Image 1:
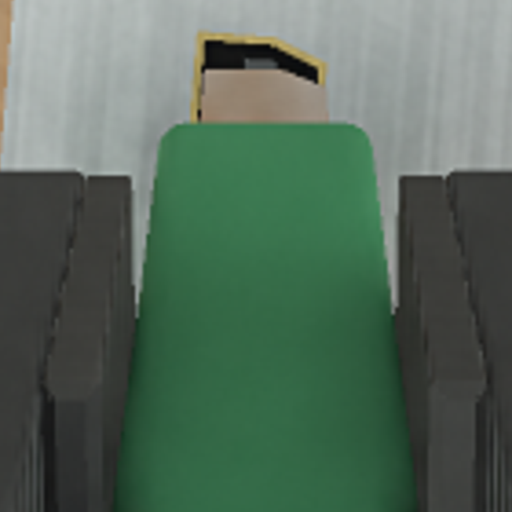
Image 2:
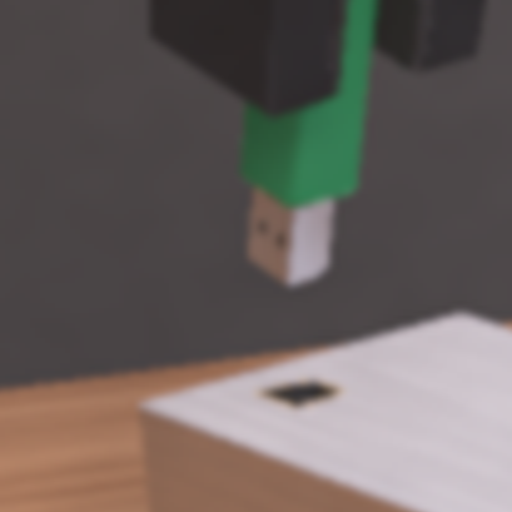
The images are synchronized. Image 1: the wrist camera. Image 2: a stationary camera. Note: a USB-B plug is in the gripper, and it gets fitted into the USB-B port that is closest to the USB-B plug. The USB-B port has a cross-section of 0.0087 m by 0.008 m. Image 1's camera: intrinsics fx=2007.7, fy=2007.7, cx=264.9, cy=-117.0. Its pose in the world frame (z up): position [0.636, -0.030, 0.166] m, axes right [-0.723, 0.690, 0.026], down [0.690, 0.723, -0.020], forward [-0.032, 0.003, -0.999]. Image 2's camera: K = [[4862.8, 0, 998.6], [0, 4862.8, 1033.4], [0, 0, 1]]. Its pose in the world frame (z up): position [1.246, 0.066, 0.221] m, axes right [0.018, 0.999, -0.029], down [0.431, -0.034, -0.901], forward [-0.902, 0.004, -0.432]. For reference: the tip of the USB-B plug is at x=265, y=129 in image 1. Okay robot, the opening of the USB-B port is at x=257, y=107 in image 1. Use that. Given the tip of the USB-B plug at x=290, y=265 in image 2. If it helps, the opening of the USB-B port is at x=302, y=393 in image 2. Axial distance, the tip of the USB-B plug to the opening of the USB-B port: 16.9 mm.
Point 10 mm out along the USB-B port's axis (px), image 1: x=260, y=121
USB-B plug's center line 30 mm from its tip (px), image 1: x=265, y=383
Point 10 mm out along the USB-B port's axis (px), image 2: x=295, y=318
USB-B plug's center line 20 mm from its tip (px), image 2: x=303, y=126
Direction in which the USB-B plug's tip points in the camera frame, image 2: [-0.17, 0.77, 0.61]
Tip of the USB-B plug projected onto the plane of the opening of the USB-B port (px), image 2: x=302, y=392
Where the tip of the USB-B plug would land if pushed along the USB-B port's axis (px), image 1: x=259, y=104
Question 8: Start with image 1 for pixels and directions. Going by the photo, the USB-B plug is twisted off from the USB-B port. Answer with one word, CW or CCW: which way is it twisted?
CCW
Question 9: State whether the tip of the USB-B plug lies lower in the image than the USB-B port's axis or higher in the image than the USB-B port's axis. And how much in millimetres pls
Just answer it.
Higher, 0.2 mm
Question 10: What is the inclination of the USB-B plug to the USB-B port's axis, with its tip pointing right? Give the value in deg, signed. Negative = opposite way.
1
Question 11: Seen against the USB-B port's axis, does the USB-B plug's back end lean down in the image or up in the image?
Down
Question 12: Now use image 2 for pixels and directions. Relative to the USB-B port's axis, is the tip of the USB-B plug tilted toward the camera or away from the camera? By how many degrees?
Away, 14°
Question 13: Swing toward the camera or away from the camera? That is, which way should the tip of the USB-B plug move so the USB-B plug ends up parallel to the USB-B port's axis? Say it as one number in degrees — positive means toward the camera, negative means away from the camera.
14
